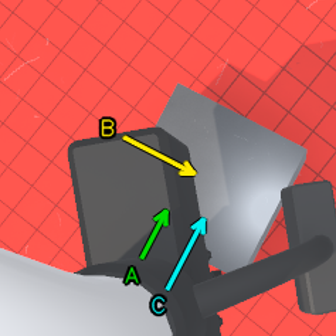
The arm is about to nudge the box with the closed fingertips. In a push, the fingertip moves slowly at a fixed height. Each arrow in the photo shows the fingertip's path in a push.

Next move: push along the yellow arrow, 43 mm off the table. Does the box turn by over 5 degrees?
No
